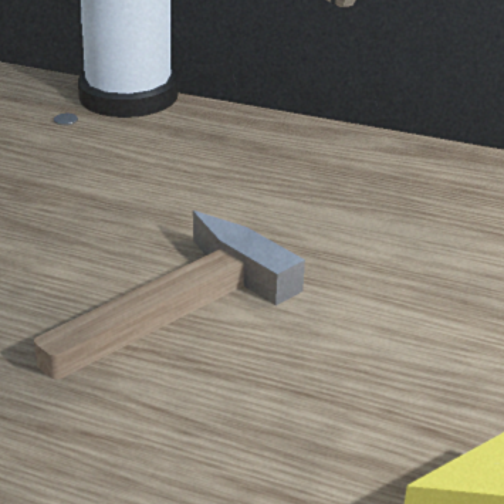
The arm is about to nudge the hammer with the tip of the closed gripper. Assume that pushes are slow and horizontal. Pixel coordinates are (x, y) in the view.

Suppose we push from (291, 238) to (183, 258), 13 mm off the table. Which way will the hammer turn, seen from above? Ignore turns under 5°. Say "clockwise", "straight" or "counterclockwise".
counterclockwise
